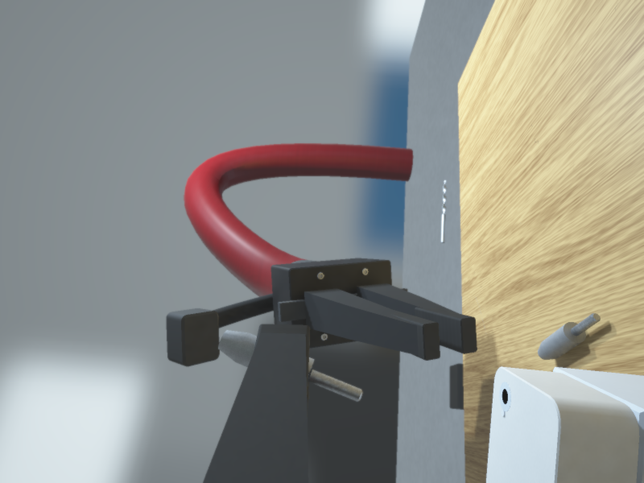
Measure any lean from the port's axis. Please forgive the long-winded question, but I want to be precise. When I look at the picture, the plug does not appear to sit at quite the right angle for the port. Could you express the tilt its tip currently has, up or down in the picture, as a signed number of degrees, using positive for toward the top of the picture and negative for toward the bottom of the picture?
-16°

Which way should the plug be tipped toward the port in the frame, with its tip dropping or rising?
rising

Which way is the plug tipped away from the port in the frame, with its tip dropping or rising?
dropping

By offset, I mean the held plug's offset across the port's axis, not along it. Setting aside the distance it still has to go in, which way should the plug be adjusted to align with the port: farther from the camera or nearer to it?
Nearer

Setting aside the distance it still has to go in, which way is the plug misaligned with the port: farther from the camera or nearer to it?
Farther

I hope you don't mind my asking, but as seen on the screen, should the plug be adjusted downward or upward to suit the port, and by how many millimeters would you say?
Upward, 4.2 mm
